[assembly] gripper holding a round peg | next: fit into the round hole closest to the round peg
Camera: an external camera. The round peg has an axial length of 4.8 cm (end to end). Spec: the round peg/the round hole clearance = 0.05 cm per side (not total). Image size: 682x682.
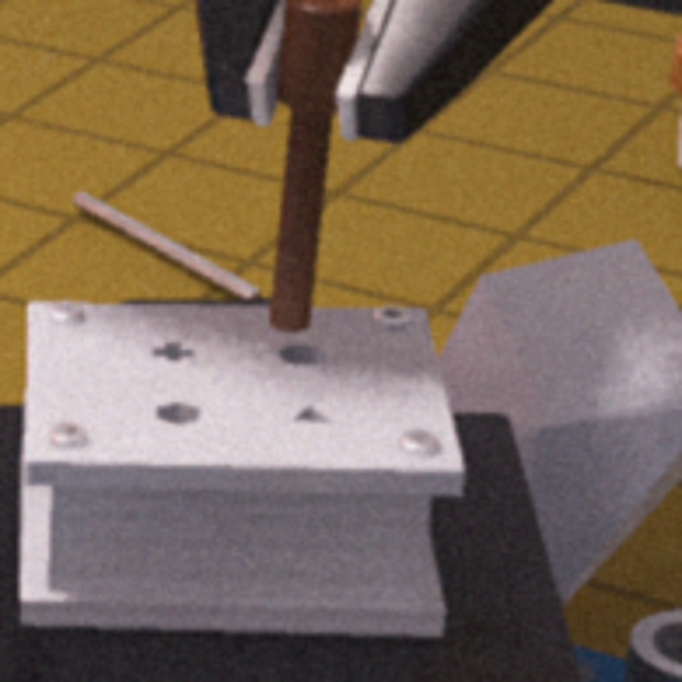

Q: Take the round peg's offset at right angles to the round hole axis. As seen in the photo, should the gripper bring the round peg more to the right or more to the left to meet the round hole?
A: It should bring it more to the right.
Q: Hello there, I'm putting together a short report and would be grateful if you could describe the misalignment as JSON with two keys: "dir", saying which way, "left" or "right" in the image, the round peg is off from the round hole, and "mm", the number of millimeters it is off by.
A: {"dir": "left", "mm": 2.1}
